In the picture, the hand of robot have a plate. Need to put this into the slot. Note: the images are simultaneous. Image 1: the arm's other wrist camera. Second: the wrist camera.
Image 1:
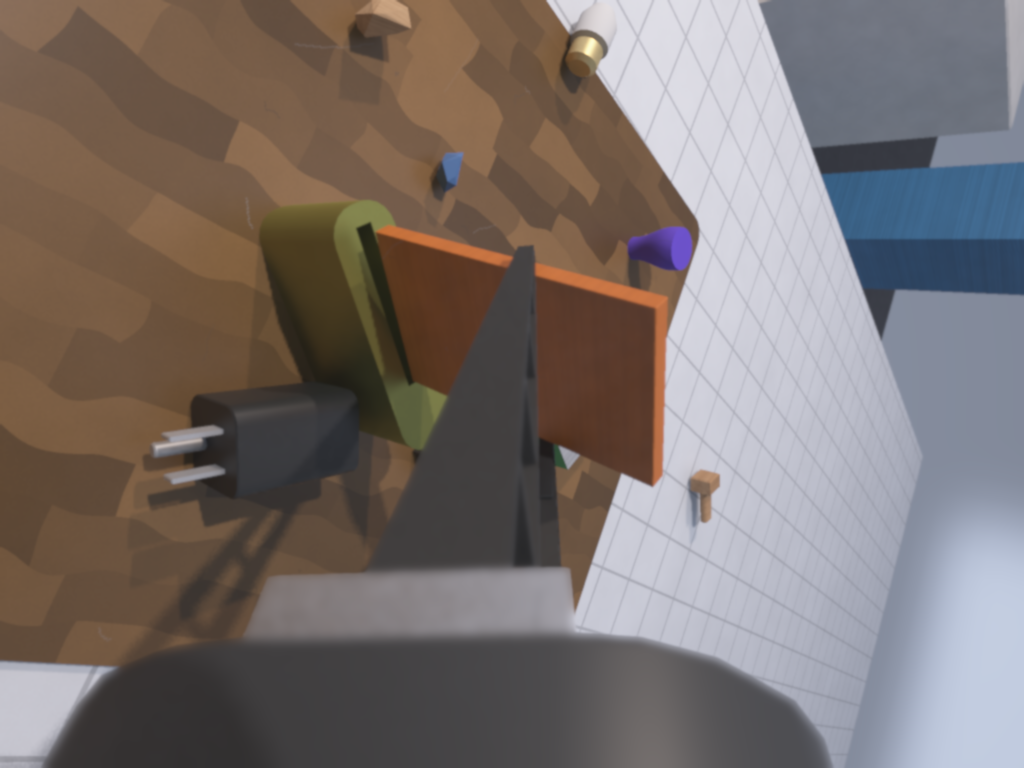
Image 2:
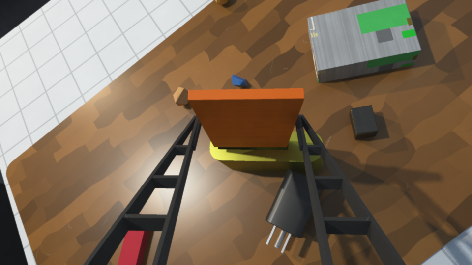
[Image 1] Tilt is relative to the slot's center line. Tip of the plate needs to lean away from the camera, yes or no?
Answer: Yes
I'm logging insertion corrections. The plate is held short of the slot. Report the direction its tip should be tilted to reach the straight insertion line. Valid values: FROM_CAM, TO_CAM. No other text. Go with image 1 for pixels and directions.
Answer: FROM_CAM
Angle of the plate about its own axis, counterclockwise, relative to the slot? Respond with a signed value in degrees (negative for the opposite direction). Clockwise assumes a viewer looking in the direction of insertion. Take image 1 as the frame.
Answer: 3.5
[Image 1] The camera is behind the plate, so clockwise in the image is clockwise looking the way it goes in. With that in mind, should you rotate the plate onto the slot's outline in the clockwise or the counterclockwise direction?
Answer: Rotate it in the clockwise direction.
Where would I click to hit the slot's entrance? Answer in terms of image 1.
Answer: (390, 308)
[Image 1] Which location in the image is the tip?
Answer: (401, 308)
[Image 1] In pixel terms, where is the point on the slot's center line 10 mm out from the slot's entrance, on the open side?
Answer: (410, 310)
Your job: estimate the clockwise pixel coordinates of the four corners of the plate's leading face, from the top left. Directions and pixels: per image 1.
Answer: (374, 231), (388, 224), (423, 373), (412, 381)
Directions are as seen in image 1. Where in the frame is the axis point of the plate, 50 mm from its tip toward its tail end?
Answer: (522, 351)
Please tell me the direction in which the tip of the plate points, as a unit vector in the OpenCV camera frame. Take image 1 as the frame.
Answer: [-0.77, -0.31, 0.56]
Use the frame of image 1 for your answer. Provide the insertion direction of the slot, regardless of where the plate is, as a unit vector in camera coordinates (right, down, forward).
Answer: [-0.74, -0.14, 0.66]
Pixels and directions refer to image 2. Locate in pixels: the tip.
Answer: (250, 143)
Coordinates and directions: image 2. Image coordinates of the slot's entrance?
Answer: (252, 145)
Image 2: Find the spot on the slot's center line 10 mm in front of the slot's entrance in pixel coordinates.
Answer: (249, 142)
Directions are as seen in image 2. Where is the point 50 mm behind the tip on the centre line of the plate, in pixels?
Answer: (248, 123)
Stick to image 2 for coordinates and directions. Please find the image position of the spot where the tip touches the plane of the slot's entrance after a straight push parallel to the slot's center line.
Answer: (251, 145)
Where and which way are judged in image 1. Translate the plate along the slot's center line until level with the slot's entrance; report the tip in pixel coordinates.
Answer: (390, 307)
